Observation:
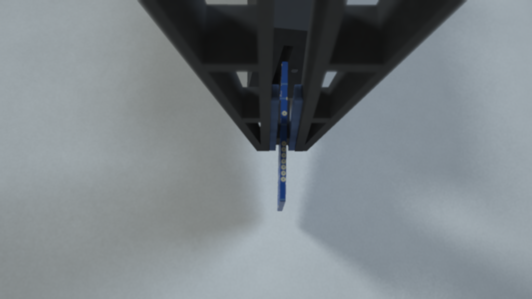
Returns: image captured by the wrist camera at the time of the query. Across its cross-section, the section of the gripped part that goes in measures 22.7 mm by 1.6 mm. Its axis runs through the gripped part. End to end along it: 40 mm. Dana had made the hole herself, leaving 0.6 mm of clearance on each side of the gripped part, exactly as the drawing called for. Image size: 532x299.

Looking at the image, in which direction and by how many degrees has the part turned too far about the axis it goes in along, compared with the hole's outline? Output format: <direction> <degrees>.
counterclockwise 9
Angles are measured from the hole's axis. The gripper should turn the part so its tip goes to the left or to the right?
So the tip goes to the left.
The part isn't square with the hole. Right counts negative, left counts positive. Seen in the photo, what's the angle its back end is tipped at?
2°
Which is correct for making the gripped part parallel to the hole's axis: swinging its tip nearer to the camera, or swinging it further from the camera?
further
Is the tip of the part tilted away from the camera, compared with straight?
No
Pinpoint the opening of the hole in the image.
(281,68)
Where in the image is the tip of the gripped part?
(283,78)
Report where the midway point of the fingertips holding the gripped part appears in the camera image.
(281,144)
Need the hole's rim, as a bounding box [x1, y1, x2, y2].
[270, 45, 293, 88]
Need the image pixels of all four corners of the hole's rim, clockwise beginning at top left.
(283,45), (293,46), (278,88), (270,87)
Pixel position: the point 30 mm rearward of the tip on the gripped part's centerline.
(281,173)
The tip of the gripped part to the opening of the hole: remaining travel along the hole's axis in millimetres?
3.4 mm
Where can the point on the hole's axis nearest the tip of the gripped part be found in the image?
(281,78)
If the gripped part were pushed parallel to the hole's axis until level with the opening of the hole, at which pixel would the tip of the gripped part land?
(283,68)
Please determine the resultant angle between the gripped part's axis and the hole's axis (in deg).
8 degrees
